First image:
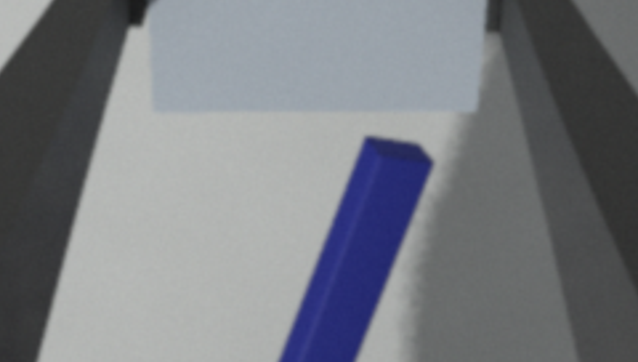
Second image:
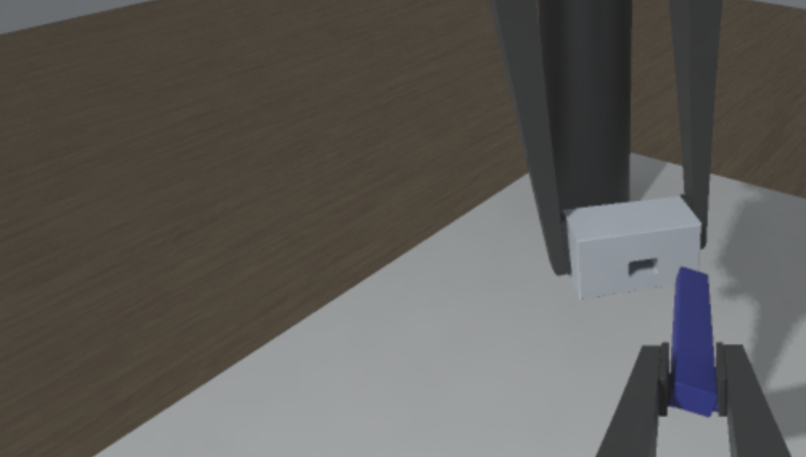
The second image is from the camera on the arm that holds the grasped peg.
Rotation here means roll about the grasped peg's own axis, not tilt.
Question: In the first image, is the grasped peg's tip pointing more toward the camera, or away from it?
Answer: toward
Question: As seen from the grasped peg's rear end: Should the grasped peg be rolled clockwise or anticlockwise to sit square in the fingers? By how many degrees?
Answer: anticlockwise, 19°
